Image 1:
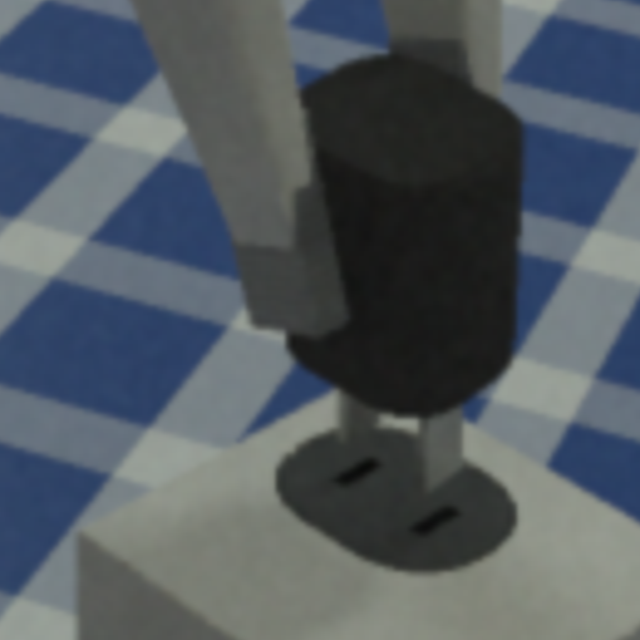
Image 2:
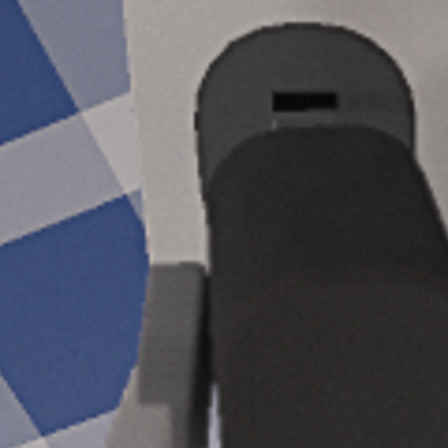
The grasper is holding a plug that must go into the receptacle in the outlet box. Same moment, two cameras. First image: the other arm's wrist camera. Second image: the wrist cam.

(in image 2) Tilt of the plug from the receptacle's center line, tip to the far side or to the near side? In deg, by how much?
1 degree to the far side
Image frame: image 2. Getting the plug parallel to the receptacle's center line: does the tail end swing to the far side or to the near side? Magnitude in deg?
1 degree to the far side
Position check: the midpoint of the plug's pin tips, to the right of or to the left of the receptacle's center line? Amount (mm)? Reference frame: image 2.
0.1 mm right
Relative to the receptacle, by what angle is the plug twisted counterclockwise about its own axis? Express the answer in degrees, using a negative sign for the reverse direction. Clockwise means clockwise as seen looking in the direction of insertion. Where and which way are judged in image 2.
0
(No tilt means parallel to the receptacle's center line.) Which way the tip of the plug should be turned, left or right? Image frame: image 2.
It should be turned to the right.
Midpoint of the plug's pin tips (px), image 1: (399, 456)
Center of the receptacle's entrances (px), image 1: (396, 496)
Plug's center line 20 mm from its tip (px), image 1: (399, 322)
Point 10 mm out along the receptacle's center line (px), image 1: (403, 428)
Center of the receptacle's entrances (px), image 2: (307, 155)
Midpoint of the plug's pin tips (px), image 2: (305, 177)
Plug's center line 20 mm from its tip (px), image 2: (322, 260)
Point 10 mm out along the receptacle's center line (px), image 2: (302, 192)
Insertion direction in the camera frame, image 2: [-0.02, -0.49, 0.87]
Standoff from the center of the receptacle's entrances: 5.9 mm
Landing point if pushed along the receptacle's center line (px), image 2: (307, 156)
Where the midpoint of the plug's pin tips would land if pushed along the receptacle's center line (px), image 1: (395, 496)
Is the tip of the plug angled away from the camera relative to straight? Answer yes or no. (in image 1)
yes
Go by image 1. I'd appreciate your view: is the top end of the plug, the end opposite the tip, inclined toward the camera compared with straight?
Yes
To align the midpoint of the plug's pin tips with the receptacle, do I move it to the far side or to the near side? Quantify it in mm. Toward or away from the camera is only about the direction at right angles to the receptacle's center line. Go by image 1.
0.0 mm
